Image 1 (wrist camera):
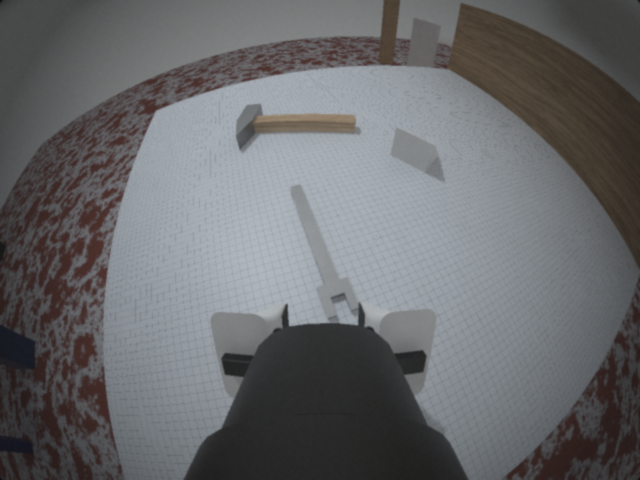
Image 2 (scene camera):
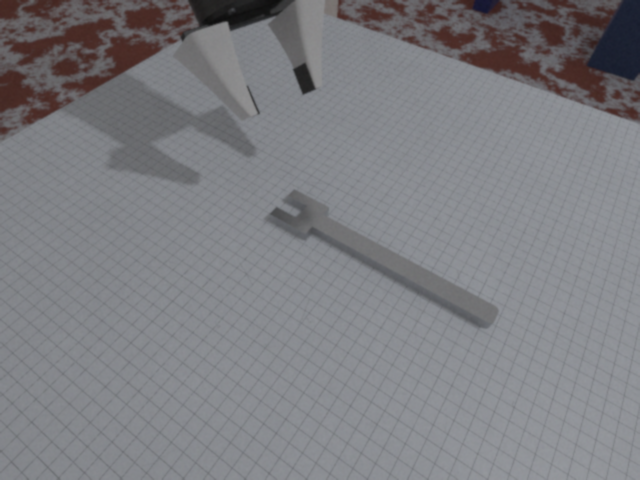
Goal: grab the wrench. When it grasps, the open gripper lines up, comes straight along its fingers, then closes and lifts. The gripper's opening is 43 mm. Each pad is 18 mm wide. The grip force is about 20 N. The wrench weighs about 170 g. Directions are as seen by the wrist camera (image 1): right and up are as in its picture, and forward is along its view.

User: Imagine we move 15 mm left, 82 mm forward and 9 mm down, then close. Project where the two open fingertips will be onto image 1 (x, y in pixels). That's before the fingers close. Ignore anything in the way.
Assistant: (283, 298) and (328, 298)

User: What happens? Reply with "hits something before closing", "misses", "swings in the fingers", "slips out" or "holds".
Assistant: hits something before closing

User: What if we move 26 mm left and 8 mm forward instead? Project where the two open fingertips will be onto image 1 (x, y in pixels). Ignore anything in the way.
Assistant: (250, 311) and (315, 312)

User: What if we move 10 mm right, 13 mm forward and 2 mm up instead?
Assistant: (305, 308) and (369, 307)

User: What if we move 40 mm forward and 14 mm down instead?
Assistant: (295, 318) and (350, 317)

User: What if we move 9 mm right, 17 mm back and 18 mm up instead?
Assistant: (299, 295) and (379, 293)

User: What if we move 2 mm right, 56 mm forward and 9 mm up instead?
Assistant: (298, 286) and (350, 285)

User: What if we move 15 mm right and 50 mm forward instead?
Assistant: (314, 298) and (366, 297)

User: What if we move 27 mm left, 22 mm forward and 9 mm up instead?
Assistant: (255, 293) and (315, 293)
